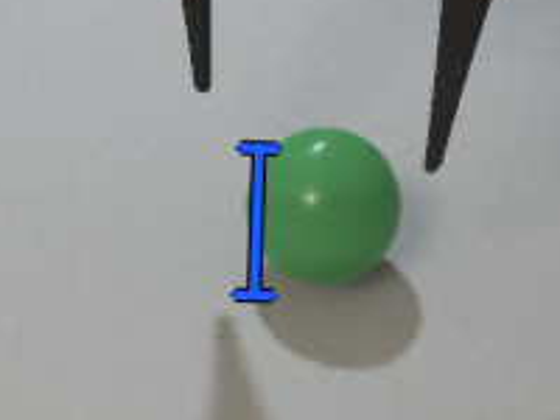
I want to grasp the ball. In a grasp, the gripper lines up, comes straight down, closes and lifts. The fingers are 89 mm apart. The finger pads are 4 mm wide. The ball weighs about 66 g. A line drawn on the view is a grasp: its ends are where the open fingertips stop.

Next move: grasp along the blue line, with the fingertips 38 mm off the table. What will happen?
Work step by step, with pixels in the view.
Open fingertips: (254, 295) and (259, 148)
Way in: clear.
The fingers overlap it by 11 mm from their tips.
They only catch its edge, so the first finger pushes it aside.
Answer: A finger catches its edge, and pushes it aside.
